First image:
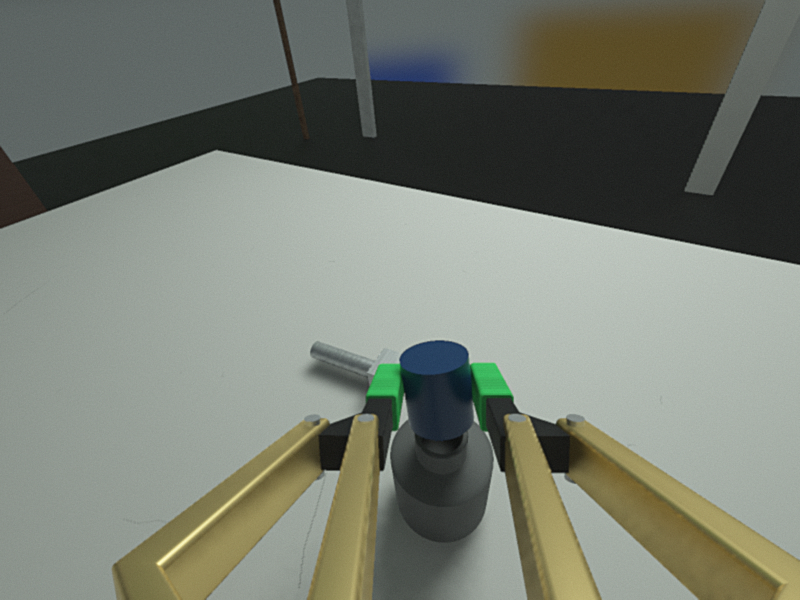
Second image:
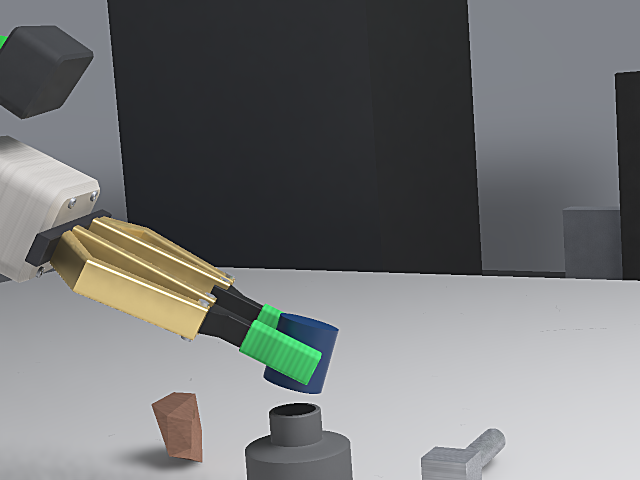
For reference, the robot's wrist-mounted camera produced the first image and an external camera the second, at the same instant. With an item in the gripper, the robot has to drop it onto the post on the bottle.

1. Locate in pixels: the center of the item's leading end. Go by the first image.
(441, 418)

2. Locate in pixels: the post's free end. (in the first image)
(441, 432)

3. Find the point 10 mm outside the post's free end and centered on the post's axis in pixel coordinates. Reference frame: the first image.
(441, 419)

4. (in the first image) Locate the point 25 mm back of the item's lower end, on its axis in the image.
(434, 364)

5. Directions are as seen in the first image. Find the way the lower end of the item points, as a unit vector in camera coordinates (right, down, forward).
[0.14, 0.93, 0.33]

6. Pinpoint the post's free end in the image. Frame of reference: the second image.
(294, 409)

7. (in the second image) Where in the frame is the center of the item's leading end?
(292, 384)

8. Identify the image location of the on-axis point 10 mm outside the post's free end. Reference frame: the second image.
(293, 387)

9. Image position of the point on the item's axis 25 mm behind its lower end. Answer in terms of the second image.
(307, 329)

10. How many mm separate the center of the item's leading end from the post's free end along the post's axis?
11 mm

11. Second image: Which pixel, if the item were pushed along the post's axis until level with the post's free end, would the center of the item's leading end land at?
(294, 409)

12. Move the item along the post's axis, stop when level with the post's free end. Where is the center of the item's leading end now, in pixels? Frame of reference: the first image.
(441, 433)

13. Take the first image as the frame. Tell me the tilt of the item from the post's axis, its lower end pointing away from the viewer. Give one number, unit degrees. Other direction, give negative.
-19

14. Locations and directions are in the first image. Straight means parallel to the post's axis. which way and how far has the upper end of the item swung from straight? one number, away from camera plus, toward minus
+19°

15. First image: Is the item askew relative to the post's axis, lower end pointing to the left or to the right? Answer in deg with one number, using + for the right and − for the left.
6

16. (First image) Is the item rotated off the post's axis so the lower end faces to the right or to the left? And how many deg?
right, 6°
